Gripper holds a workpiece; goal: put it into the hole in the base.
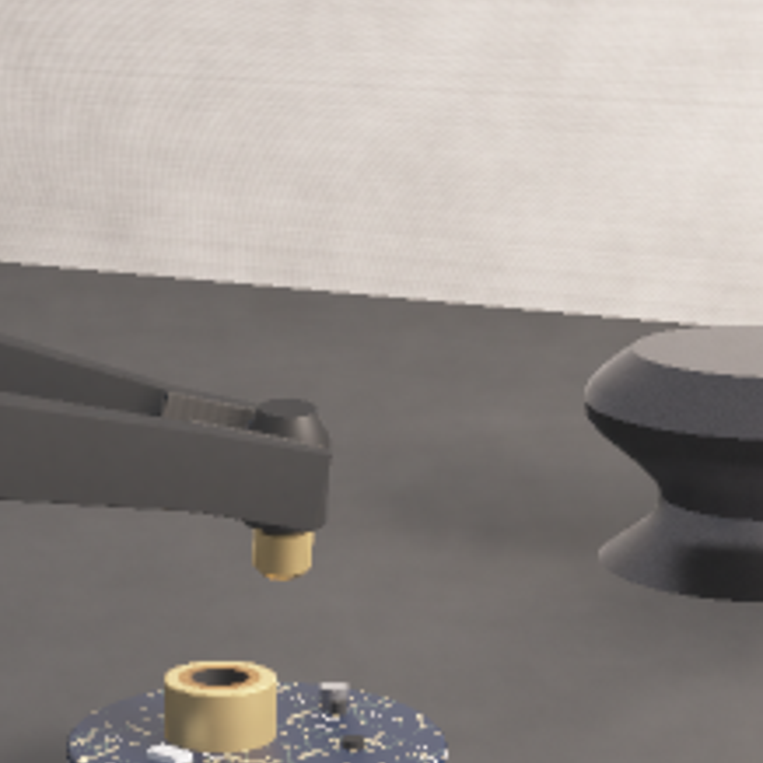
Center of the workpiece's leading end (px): [281, 572]
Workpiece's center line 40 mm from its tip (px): [287, 414]
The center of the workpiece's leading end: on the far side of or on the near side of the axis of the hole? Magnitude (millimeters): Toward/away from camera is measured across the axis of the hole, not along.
Hard to tell from this view: probably between 4.0 mm to the near side and 8.0 mm to the far side. A closer look or another angle would help.
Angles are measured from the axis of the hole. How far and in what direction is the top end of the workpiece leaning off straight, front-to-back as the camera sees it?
7° toward the camera
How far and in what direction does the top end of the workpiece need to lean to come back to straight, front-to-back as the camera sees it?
7° away from the camera
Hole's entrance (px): [219, 677]
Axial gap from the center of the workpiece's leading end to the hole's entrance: 26.4 mm
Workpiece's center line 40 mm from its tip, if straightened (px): [281, 408]
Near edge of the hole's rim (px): [219, 686]
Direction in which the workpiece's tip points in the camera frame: [-0.03, 0.85, 0.52]
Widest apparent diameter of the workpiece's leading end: 41 px
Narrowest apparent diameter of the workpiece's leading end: 16 px
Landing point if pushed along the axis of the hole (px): [281, 676]
